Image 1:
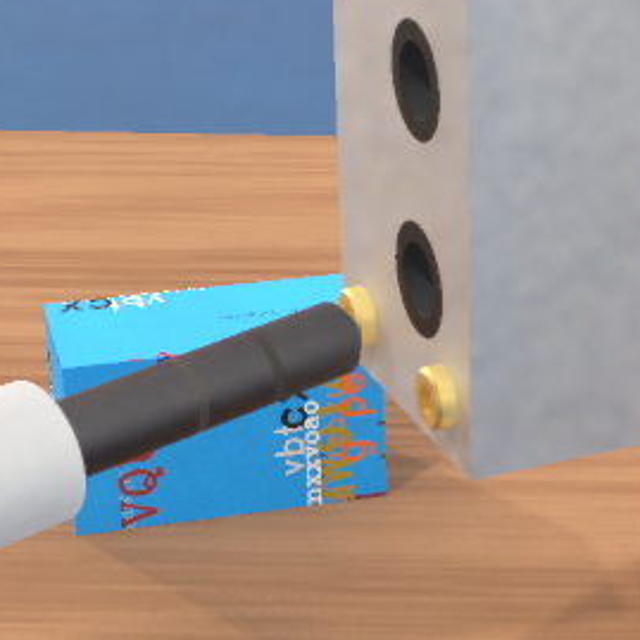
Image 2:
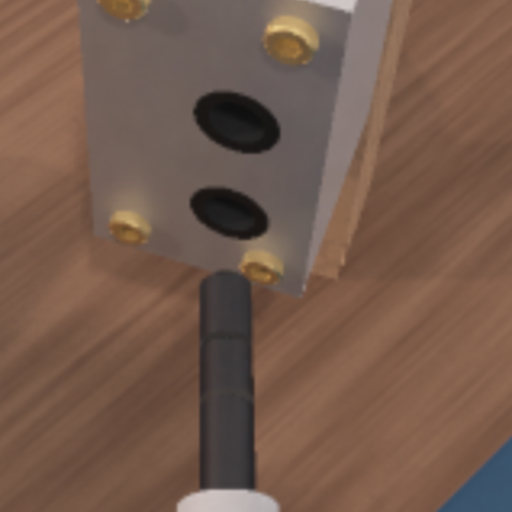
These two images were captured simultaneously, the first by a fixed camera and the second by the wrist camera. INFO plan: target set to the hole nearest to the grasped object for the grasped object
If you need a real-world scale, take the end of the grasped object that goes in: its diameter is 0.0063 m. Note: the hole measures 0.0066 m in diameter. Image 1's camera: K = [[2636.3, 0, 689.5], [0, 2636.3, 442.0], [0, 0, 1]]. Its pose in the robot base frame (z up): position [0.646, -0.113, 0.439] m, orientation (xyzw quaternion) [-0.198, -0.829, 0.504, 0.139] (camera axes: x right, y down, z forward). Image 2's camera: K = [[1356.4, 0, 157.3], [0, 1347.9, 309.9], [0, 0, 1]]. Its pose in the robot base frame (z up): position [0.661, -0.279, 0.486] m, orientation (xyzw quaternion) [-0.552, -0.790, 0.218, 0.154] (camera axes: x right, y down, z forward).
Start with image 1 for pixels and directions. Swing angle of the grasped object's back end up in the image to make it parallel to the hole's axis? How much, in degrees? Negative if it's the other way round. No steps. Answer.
9
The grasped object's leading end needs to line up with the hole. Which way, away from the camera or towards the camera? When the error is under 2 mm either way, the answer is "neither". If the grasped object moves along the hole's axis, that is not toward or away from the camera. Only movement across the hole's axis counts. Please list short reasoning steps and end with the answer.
Image 1: tip at [344, 334], hole at [418, 279]
Image 2: tip at [225, 279], hole at [229, 213]
Let g be the gap along the axis, d the offset away from image 1's camera, and s the offset downward in image 1
s ≈ 3.4 mm
In image 1 it looks 6.9 mm out along the axis: 0.94 g + 0.35 d = 6.9
In image 2 it looks 2.7 mm across the axis (right is positive): -0.81 d + 0.59 s = 2.7
Solving: g = 7.7 mm, d = -0.9 mm
So: neither
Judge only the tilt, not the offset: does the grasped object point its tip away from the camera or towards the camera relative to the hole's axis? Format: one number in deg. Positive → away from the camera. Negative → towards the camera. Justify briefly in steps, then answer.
If it were straight, the grasped object would be seen about 71° from end-on
It's seen about 55° from end-on
Its back end leans 71 - 55 = 16° towards the camera, so its tip points away from the camera
So: 16
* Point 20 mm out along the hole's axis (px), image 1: [192, 319]
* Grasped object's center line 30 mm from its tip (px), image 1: [41, 450]
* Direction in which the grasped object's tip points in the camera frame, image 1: [0.68, -0.32, 0.66]
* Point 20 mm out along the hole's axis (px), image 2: [174, 345]
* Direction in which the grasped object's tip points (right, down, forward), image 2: [0.02, -0.86, 0.51]
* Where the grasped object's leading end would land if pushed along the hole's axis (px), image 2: [245, 231]
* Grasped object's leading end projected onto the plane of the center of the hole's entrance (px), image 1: [429, 319]
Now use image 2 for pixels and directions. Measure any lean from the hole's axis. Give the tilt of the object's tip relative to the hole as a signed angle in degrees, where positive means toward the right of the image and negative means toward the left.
-19°
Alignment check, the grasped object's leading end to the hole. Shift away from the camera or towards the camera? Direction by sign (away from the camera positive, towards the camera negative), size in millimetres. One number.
-2.4
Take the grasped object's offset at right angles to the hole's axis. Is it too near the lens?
No
